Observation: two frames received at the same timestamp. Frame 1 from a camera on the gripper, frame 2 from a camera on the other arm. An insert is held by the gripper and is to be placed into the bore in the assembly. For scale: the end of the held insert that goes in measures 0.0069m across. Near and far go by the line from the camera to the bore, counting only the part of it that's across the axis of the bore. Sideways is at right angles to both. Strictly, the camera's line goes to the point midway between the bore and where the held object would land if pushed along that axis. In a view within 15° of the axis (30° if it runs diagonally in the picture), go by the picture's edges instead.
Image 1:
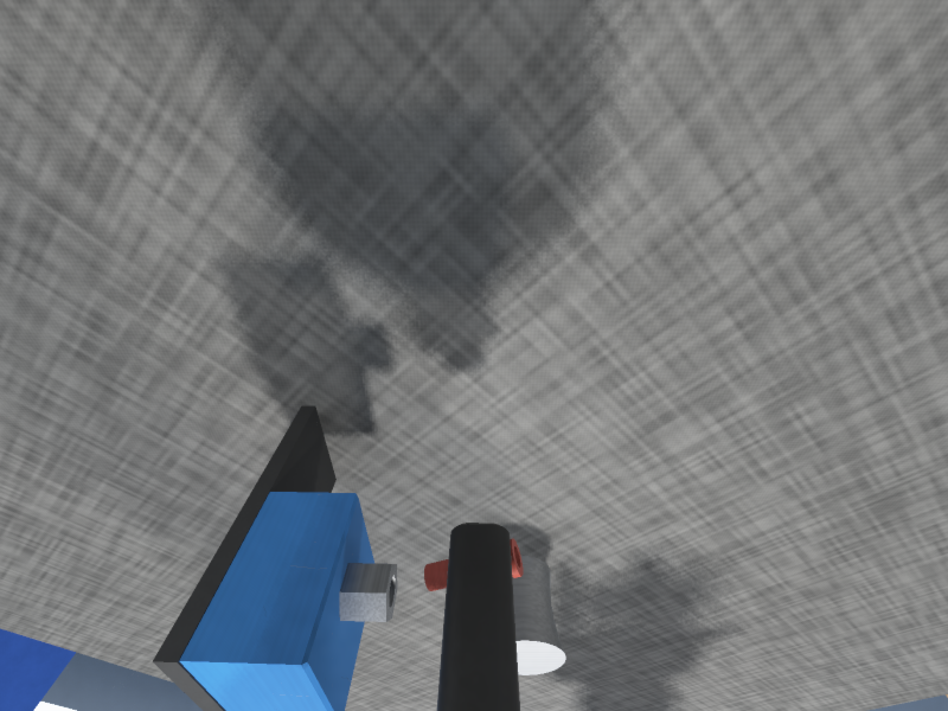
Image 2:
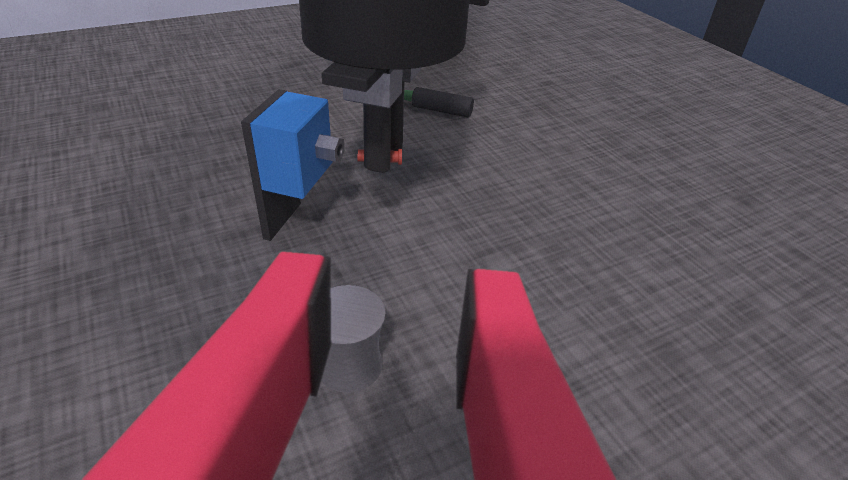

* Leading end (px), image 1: (429, 577)
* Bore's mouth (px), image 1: (392, 591)
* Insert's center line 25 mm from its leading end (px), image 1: (514, 557)
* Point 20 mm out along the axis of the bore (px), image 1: (464, 593)
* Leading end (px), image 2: (357, 155)
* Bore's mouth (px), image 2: (339, 150)
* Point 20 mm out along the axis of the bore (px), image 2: (371, 156)
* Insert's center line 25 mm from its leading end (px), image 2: (400, 156)
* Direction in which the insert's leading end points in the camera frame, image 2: [-0.99, -0.02, -0.11]
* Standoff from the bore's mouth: 10.2 mm
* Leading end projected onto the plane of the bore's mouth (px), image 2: (341, 152)
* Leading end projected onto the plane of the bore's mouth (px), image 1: (393, 576)
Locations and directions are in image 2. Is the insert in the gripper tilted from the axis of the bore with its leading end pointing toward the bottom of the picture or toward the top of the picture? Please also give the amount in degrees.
Down, 10 deg
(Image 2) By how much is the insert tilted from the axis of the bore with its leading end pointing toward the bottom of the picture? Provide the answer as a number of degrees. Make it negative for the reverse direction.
10
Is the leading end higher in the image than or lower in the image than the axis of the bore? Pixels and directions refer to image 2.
Lower
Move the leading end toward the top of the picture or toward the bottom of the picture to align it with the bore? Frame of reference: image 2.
Up
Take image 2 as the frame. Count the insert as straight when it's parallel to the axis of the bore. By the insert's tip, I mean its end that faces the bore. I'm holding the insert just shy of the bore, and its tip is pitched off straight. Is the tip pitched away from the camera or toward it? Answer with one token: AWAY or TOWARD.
TOWARD
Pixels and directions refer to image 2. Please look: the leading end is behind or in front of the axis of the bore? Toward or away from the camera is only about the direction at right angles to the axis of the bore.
Behind
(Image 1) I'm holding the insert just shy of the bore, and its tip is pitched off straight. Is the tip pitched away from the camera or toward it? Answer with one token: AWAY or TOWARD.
AWAY
